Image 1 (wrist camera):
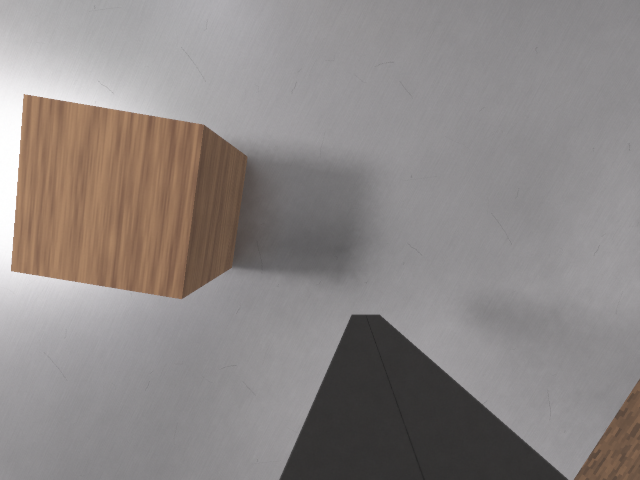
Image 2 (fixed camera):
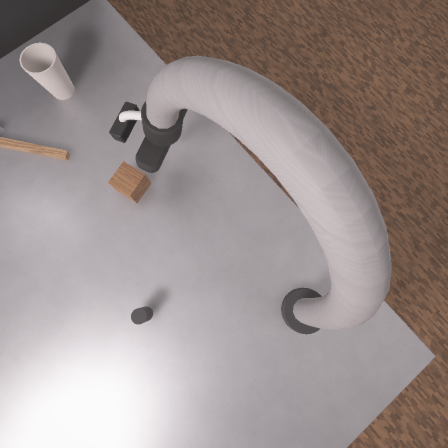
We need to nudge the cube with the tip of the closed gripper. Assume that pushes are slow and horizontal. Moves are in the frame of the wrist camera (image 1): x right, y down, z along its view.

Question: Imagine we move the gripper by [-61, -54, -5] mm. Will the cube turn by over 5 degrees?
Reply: Yes
